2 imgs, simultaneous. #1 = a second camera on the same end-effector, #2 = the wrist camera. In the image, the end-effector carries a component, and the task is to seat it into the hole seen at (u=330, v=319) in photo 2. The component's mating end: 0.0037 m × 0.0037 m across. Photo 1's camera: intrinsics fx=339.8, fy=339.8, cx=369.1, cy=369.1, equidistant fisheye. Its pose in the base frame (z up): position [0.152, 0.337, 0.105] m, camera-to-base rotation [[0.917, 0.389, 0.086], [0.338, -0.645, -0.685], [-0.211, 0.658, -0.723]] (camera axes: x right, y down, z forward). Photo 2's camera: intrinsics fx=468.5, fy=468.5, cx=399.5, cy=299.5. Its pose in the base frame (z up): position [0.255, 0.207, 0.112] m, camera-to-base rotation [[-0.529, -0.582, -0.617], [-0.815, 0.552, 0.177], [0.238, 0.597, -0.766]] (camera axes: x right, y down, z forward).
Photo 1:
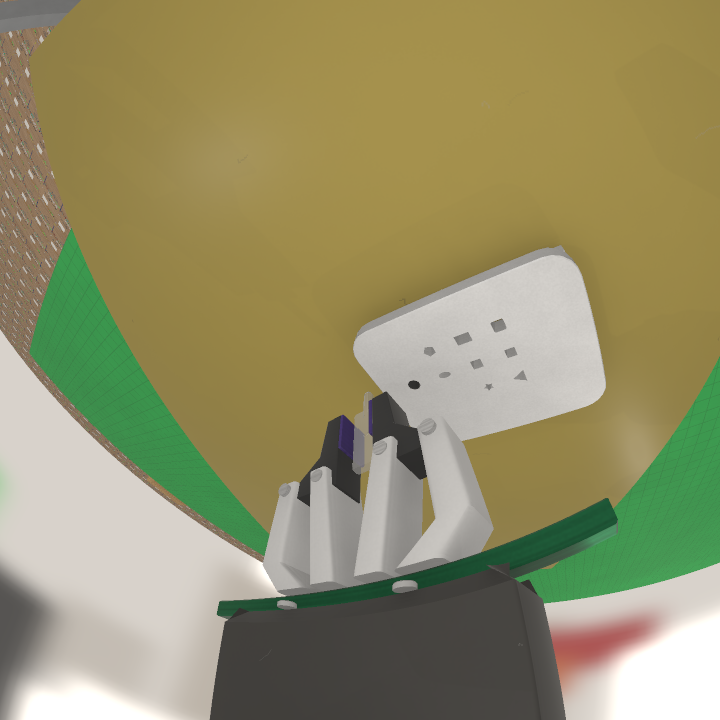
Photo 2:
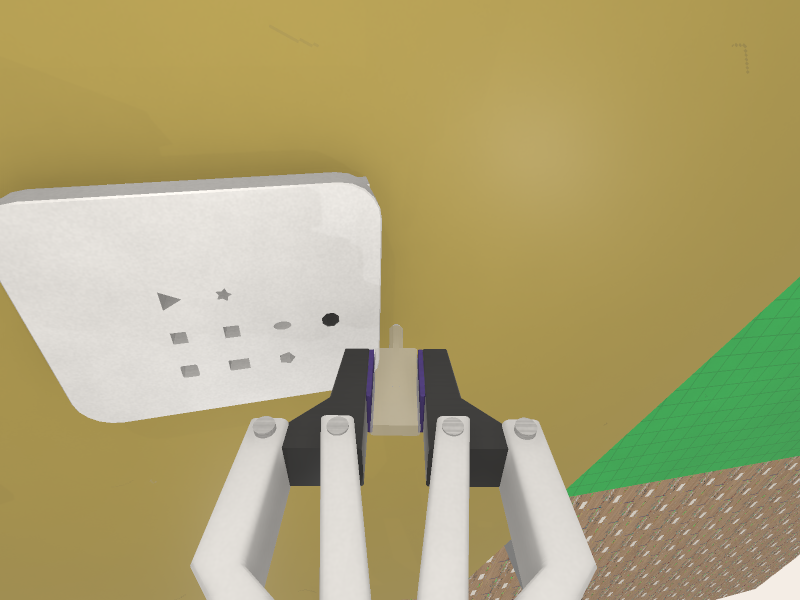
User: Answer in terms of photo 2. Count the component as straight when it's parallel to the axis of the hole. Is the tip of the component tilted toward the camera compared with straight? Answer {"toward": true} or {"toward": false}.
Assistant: {"toward": false}
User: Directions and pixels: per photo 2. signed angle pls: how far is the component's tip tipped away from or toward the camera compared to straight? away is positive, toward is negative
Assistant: +4°
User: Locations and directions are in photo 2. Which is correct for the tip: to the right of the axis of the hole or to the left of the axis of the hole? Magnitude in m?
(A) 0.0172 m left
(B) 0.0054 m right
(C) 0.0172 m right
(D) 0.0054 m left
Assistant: C
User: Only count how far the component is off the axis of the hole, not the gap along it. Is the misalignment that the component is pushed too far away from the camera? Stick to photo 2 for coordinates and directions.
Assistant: Yes
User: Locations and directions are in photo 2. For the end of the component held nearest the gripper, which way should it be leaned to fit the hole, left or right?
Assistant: right
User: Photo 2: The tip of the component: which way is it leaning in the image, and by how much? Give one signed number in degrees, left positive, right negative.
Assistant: -13°
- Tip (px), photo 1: (368, 394)
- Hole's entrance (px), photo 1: (414, 384)
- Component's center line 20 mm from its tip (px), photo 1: (368, 429)
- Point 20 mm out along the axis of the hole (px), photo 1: (407, 424)
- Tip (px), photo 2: (396, 327)
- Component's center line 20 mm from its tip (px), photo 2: (395, 377)
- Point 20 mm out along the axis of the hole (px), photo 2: (340, 370)
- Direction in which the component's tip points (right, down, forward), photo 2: [0.00, -0.59, 0.81]
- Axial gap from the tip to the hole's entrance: 0.0019 m
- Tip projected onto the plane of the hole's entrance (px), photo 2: (394, 323)
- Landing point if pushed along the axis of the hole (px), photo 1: (369, 390)
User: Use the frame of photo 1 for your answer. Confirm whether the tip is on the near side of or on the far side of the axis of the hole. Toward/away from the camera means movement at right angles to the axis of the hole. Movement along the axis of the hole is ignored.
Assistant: Far side
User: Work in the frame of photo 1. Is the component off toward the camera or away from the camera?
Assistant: away from the camera
